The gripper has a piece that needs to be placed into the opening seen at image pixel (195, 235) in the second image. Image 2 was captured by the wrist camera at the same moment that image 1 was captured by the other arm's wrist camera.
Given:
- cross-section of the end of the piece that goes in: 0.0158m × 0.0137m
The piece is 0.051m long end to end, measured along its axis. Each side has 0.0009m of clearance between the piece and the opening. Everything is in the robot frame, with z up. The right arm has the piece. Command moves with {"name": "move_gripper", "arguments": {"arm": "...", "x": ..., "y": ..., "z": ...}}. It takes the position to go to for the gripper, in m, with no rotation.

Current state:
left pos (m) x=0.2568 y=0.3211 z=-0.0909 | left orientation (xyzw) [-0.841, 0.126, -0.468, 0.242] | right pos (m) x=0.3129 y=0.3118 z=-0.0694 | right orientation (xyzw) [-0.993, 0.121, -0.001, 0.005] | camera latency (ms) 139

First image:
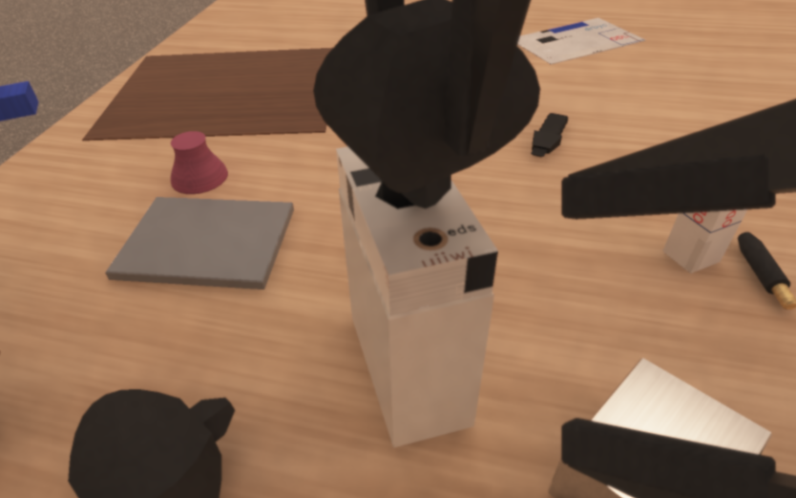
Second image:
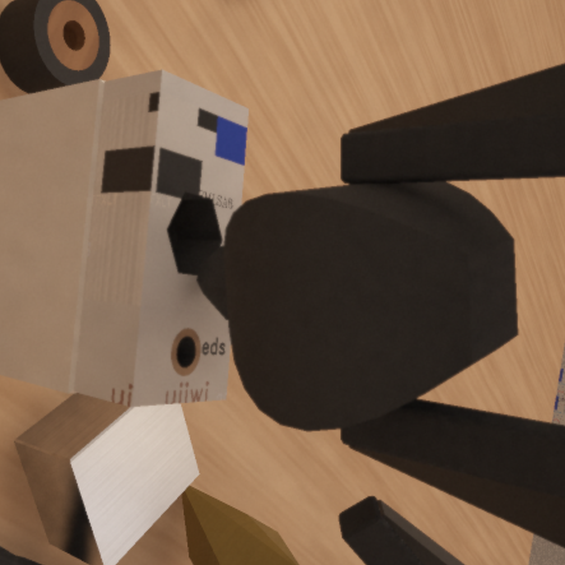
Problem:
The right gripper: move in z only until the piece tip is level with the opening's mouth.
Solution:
{"name": "move_gripper", "arguments": {"arm": "right", "x": 0.3129, "y": 0.3118, "z": -0.0702}}
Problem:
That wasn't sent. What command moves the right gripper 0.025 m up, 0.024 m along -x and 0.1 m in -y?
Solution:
{"name": "move_gripper", "arguments": {"arm": "right", "x": 0.2889, "y": 0.2118, "z": -0.0444}}
